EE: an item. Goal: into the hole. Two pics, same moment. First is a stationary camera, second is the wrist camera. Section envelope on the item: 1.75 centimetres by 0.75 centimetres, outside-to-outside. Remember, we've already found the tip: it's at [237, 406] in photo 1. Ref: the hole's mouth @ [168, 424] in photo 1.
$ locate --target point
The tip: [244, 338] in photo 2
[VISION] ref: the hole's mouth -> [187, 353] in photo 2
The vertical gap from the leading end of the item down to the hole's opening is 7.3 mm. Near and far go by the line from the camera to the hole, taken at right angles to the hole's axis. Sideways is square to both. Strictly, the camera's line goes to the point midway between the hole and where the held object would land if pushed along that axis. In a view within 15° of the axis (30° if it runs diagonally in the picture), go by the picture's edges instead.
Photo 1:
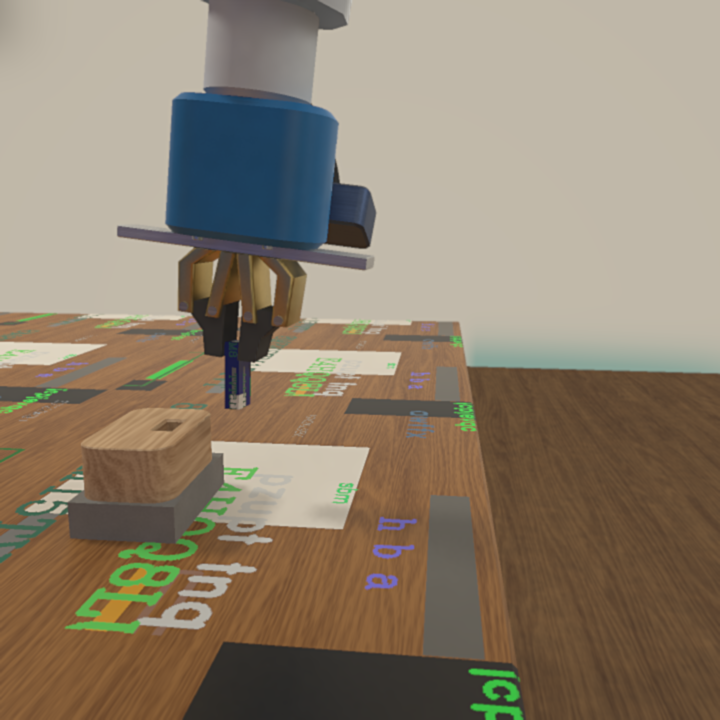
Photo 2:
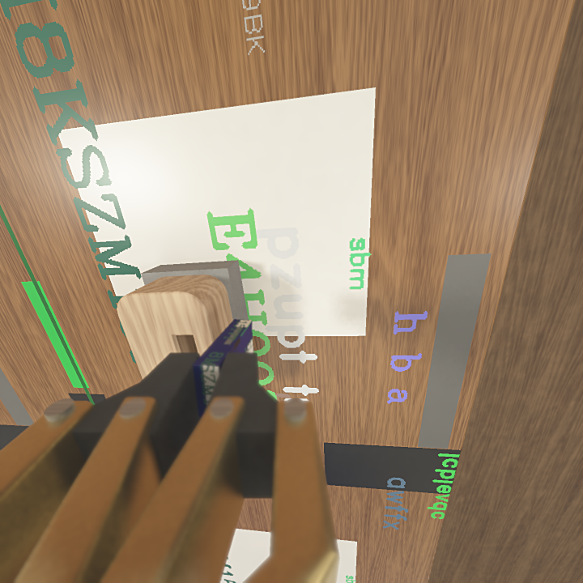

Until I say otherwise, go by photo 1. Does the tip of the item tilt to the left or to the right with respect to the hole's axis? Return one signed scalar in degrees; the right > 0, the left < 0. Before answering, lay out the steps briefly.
Tip at [237, 406]
30 mm back along its center line: [238, 348]
If it were straight, that would be at [236, 348]
The difference has a component of 2.1 px to the right
At about 2.0 px/mm, that's 2.1 / 2.0 = 1.0 mm
Its rear end leans asin(1.0 / 30) = 2° that way, so its tip points to the left
Final answer: -2

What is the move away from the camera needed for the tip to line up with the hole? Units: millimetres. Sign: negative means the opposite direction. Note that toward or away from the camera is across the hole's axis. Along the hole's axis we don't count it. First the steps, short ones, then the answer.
Photo 1: tip at [237, 406], hole at [168, 424]
Photo 2: tip at [244, 338], hole at [187, 353]
Let g be the gap along the axis, d the offset away from photo 1's camera, and s the offset to the right in photo 1
s ≈ 34.5 mm
In photo 1 it looks 6.9 mm out along the axis: 0.96 g + 0.27 d - 0.01 s = 6.9
In photo 2 it looks 13.8 mm across the axis (right is positive): -0.9 d + 0.43 s = 13.8
Solving: g = 7.2 mm, d = 1.1 mm
Final answer: -1.1

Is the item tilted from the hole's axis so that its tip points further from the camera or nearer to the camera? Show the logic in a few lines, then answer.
If it were straight, the item would be seen about 75° from end-on
It's seen about 81° from end-on
Its rear end leans 81 - 75 = 6° further from the camera, so its tip points nearer to the camera
Final answer: nearer

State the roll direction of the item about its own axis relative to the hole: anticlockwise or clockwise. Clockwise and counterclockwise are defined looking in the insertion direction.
clockwise

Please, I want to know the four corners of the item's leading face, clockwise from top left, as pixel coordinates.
[224, 409], [237, 403], [250, 404], [238, 409]

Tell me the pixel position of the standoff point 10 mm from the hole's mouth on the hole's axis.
[167, 405]

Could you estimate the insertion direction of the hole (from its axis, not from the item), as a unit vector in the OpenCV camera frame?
[-0.01, 0.98, 0.19]

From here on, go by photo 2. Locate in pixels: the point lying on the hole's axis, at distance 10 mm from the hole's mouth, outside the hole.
[176, 366]

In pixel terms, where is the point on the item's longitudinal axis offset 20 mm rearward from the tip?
[226, 365]

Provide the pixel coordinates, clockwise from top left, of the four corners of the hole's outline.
[174, 336], [191, 336], [201, 369], [184, 369]

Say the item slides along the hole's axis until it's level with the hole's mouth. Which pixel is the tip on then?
[248, 330]

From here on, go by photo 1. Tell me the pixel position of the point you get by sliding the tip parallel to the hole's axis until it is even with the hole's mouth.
[238, 420]
